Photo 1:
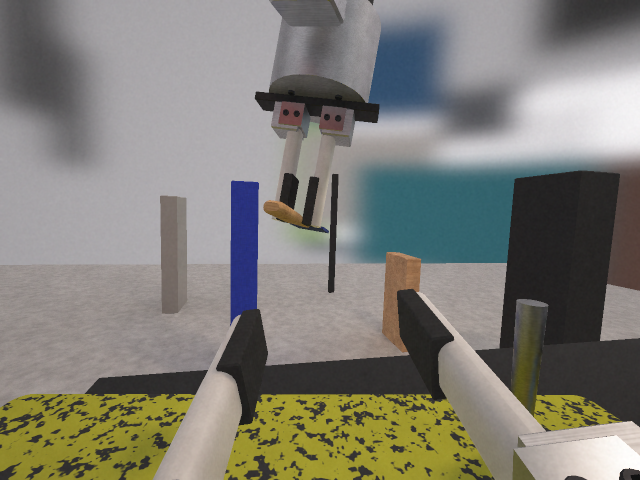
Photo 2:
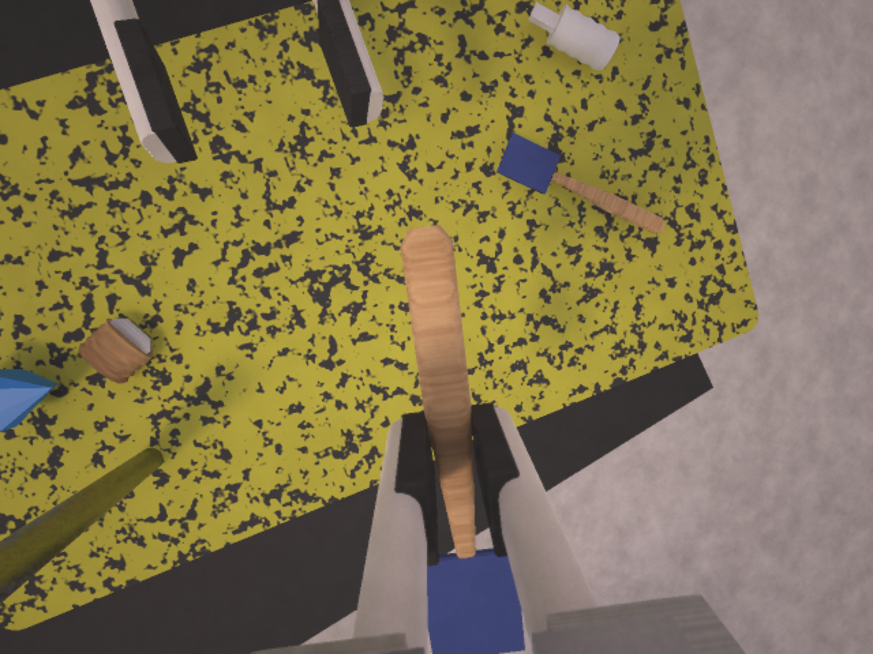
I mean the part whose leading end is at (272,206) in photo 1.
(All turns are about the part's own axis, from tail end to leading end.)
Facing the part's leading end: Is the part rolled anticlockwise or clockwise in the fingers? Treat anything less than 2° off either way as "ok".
ok

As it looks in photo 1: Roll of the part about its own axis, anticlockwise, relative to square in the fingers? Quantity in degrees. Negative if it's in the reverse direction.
0
